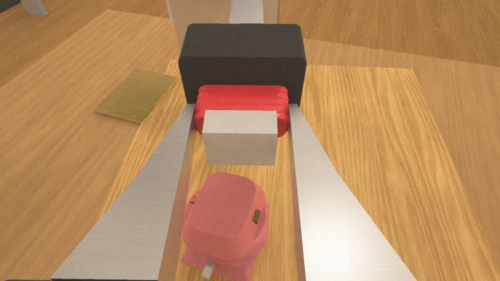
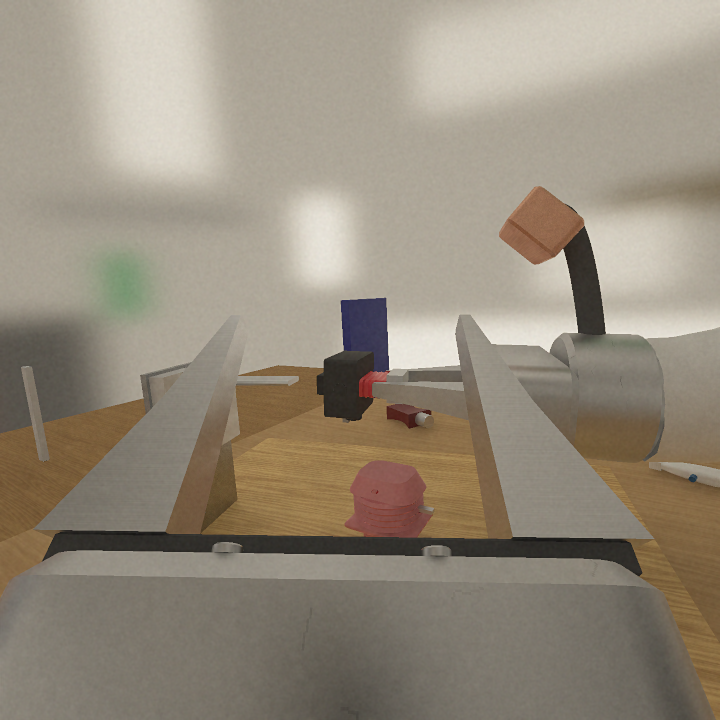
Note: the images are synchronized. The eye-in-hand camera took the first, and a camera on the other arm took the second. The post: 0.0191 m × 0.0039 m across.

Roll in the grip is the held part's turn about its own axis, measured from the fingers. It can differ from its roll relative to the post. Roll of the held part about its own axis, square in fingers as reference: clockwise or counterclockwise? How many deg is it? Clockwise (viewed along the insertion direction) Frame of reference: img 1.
clockwise, 1 deg
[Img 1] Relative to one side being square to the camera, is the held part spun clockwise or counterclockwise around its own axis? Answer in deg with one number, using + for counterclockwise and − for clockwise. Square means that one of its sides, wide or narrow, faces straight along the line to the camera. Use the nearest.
3
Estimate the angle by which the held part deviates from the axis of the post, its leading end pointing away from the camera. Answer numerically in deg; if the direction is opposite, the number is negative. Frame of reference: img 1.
-3
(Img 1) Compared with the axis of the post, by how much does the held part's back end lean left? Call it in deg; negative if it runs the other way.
0
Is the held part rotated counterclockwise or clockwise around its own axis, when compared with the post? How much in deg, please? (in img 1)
clockwise, 1 deg
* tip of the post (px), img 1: (246, 26)
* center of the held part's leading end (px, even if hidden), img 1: (245, 51)
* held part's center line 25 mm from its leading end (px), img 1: (243, 87)
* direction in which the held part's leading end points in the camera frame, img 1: [0.02, -0.78, 0.63]
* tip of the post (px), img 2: (293, 380)
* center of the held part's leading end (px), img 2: (324, 380)
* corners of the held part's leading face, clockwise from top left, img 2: (316, 375), (330, 368), (330, 385), (316, 394)
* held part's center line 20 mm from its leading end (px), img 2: (350, 382)
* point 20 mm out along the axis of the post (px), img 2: (319, 380)
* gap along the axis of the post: 23.6 mm
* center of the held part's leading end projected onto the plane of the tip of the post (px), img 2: (293, 380)
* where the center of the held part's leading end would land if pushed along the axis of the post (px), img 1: (246, 26)
